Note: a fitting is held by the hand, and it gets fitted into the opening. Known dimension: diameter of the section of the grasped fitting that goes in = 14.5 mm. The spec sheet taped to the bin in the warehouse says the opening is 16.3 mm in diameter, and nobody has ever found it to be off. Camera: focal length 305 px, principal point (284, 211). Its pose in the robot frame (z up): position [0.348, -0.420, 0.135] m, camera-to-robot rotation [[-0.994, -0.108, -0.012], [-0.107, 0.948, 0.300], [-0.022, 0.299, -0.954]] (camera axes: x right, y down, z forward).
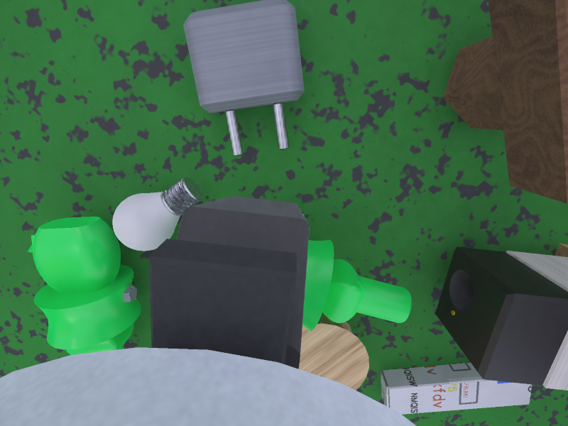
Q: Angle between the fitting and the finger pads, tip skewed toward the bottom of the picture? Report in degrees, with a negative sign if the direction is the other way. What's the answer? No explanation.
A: 9
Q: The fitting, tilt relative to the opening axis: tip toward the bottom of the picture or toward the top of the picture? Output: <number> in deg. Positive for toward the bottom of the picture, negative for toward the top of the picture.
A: 8
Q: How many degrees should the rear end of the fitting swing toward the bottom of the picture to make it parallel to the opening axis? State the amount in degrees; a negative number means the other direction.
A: 8
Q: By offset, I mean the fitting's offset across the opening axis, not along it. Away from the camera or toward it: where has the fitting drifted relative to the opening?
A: Away from it
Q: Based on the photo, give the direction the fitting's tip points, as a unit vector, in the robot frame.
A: [-0.99, 0.16, 0.01]
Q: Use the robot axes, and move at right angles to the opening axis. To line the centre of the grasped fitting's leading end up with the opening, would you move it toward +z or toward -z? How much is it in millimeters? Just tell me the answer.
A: +z, 0.1 mm
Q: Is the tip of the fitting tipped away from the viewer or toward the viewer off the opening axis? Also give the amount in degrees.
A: away, 4°
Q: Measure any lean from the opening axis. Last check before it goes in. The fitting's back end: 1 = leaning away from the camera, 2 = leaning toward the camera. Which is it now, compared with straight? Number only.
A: 2
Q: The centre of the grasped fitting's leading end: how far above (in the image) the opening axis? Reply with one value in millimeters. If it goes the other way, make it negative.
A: -8.7
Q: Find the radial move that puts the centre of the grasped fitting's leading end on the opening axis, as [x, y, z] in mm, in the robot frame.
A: [0.0, -10.1, 0.1]
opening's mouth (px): (460, 290)
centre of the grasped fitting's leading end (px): (402, 305)
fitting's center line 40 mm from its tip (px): (310, 281)
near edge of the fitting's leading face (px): (411, 307)
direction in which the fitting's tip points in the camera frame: [0.96, 0.26, 0.05]
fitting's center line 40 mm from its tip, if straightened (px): (307, 295)
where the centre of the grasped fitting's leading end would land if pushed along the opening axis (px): (453, 311)
